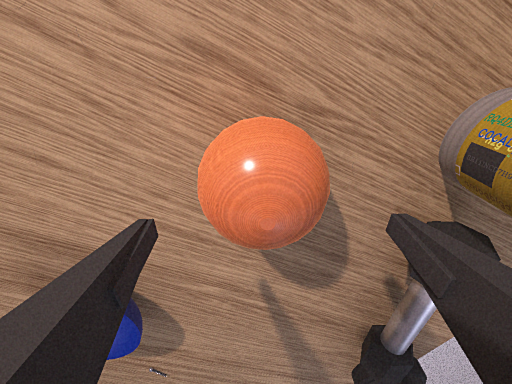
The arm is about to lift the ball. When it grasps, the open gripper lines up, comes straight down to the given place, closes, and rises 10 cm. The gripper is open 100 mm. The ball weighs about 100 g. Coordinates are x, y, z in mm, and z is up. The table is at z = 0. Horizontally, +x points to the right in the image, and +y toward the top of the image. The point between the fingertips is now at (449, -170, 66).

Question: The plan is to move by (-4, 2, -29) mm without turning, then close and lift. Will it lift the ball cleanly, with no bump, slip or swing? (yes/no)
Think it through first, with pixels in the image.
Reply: Open fingertips: (167, 189) and (353, 185)
Their height above the table: 37 mm
Way in: clear.
The fingers overlap it by 32 mm from their tips.
Width at the pads: 68 mm
Once gripped, the pads press on it about 10° from head-on.
Weight: about 100 g
Center of mass: (262, 184), 1 mm horizontally from the middle of where it's gripped
The pads can hold that.
Answer: yes

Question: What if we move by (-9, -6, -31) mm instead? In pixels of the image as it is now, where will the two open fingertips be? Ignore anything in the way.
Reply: (160, 199) and (339, 196)

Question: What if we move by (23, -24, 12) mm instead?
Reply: (213, 286) and (436, 279)

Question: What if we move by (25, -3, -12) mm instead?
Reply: (219, 214) and (423, 210)

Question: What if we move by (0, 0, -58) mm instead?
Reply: (187, 169) and (341, 166)

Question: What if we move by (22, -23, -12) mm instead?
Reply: (216, 246) and (403, 242)
